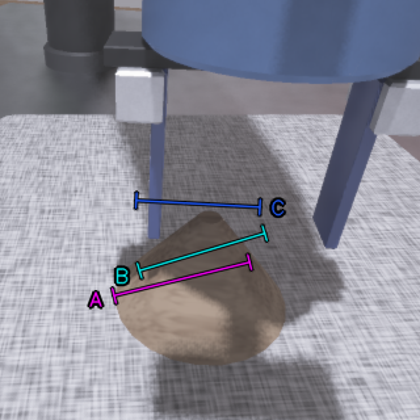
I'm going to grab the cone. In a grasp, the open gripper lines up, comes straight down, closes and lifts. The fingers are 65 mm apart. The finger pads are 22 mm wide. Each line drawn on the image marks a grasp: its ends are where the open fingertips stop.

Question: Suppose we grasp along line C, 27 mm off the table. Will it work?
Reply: No
